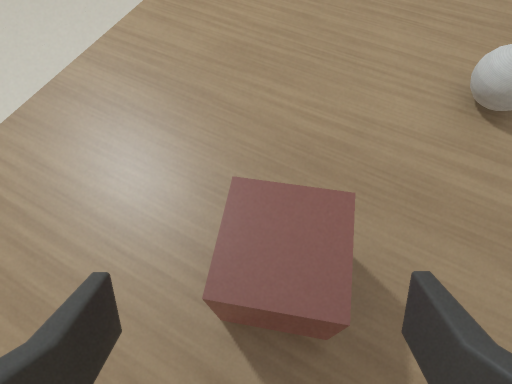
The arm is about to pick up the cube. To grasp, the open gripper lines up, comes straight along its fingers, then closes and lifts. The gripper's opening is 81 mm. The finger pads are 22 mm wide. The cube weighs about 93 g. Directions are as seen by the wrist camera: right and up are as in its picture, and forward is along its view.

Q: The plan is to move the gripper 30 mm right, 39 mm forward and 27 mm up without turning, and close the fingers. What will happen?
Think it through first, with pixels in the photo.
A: Open fingertips: (232, 204) and (437, 202)
Their height above the table: 38 mm
Way in: a finger hits the cube at (223, 262).
Answer: A finger hits the cube on the way in.

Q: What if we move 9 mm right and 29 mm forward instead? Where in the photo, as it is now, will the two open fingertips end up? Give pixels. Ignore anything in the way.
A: (172, 277) and (394, 277)

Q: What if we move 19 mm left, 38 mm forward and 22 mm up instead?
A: (108, 217) and (312, 215)

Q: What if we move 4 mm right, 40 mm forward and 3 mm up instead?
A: (168, 262) and (371, 261)

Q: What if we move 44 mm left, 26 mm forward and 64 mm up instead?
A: (25, 101) and (248, 97)

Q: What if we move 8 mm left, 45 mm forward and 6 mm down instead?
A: (142, 283) and (338, 283)

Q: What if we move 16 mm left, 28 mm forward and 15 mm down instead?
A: (104, 318) and (327, 318)
